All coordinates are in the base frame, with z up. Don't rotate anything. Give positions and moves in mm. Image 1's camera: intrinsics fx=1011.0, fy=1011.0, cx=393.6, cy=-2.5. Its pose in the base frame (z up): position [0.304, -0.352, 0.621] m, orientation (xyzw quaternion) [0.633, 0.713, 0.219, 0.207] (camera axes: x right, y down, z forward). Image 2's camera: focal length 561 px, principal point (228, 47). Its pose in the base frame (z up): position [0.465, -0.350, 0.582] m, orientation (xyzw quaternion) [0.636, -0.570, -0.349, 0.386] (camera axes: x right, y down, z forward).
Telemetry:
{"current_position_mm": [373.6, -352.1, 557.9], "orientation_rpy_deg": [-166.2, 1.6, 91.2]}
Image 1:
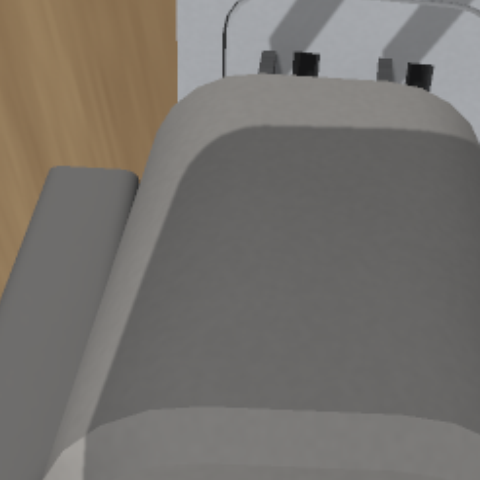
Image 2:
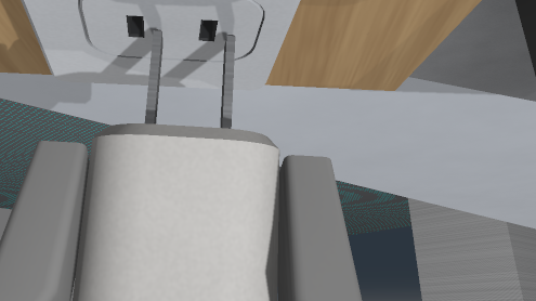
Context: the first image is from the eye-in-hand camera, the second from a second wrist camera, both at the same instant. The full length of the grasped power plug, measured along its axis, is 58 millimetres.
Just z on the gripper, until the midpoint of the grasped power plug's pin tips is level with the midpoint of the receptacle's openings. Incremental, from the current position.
[0.0, 0.0, -0.8]

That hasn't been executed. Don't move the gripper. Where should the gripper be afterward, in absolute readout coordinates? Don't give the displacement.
[373.6, -352.1, 557.9]
